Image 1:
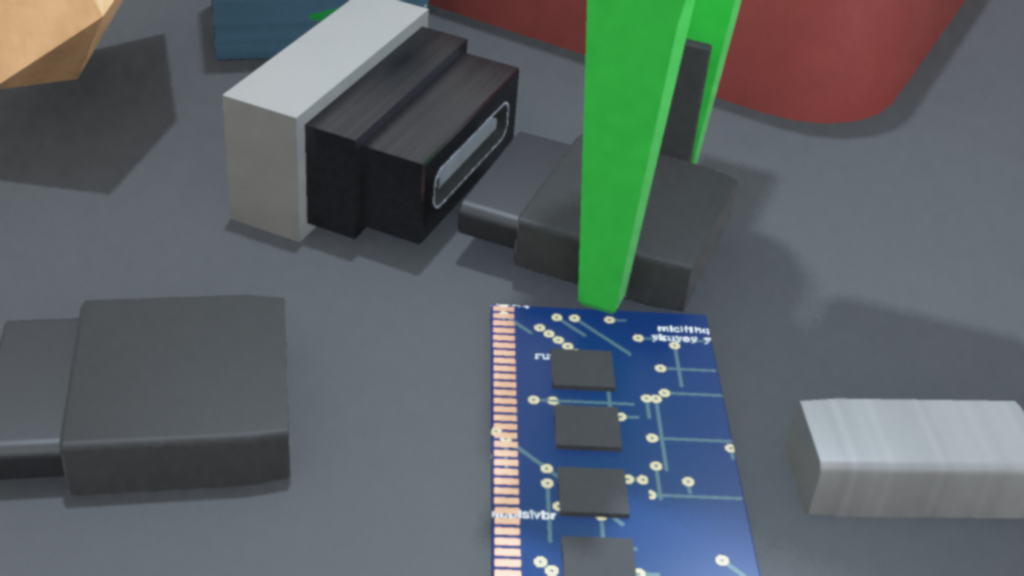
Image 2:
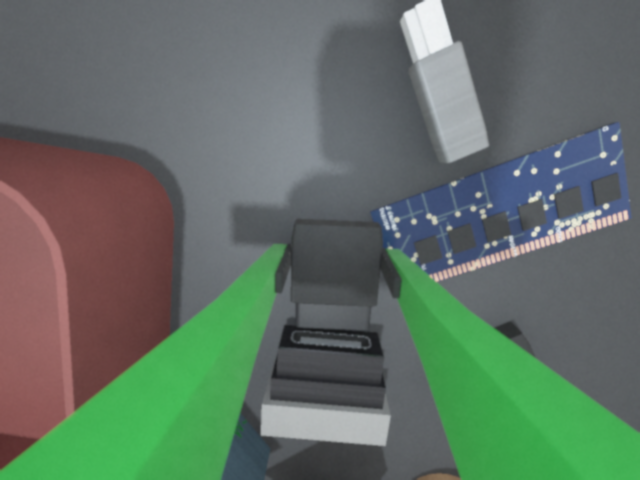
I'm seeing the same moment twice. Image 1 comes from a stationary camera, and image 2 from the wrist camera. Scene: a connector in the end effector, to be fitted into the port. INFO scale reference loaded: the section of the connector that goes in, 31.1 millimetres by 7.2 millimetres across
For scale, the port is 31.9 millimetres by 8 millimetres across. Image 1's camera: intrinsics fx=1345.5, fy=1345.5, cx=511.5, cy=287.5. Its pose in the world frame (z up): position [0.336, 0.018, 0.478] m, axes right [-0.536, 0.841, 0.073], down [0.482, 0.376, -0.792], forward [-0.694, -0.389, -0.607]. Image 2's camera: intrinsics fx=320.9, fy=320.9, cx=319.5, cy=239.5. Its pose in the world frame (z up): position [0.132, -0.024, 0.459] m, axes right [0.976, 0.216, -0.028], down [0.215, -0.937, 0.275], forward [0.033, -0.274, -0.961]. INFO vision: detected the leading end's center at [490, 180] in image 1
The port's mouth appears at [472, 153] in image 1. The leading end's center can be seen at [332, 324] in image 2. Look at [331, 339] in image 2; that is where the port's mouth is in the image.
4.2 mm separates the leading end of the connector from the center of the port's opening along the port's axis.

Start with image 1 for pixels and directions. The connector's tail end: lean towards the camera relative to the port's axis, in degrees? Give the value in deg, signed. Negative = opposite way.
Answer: -2

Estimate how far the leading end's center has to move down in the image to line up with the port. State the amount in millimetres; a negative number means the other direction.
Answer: -3.9

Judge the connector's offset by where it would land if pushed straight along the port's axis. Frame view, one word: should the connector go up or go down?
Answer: up

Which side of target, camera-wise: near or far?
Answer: Far.

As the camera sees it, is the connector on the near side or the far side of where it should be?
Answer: the far side

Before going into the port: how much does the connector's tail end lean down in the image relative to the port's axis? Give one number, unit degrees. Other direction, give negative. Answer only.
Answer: -1

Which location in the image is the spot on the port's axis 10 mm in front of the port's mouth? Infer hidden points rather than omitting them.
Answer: [520, 167]

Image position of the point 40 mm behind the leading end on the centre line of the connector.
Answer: [690, 237]

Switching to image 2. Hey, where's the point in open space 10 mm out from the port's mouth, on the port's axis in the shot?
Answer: [333, 317]

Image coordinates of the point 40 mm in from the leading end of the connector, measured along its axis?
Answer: [337, 233]

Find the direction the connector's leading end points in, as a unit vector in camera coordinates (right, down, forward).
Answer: [-0.04, 0.96, 0.28]

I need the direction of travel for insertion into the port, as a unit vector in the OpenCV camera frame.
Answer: [-0.08, 0.96, 0.28]

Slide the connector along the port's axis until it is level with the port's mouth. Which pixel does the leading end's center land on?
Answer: [331, 333]

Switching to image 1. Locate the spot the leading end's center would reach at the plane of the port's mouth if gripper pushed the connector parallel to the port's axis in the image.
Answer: [470, 174]
